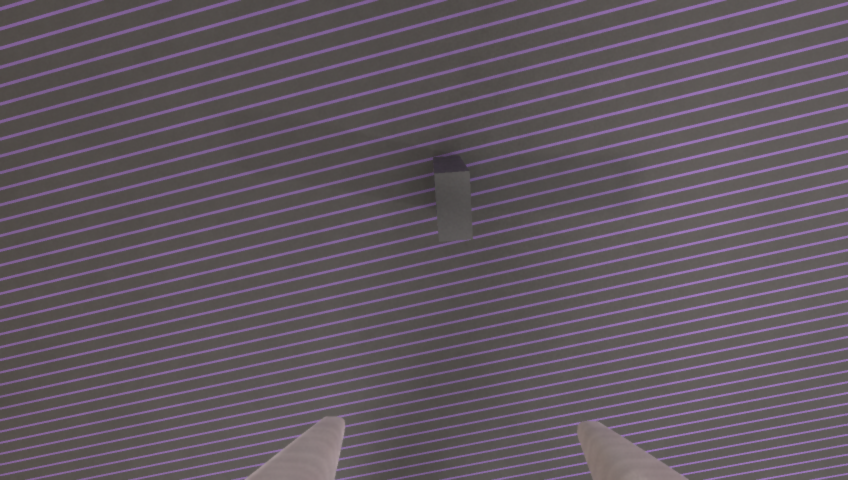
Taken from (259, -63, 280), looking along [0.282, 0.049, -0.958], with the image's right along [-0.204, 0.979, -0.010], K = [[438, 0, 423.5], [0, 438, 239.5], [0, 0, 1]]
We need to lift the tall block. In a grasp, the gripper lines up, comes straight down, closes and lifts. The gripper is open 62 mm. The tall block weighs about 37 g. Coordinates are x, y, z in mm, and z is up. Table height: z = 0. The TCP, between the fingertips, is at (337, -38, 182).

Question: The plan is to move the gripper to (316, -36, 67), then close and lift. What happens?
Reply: It's held firmly, and lifts cleanly.

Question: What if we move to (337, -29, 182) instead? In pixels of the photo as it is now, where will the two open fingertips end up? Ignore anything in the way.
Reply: (377, 430) and (609, 434)

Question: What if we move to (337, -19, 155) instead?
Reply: (417, 376) and (605, 380)

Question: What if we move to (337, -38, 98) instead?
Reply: (379, 295) and (516, 297)

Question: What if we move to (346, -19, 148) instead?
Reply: (410, 389) and (587, 392)

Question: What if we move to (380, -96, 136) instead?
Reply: (201, 406) and (360, 409)

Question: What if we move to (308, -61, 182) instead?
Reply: (268, 312) and (520, 316)

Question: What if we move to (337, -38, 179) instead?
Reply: (346, 417) and (573, 421)
